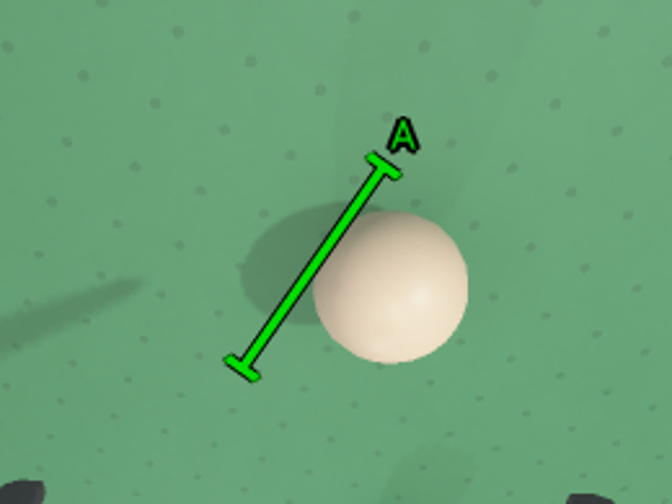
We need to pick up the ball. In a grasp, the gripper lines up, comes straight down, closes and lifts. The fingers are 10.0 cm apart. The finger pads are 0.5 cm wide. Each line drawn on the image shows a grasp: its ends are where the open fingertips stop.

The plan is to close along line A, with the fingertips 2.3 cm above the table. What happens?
A finger catches its edge, and pushes it aside.
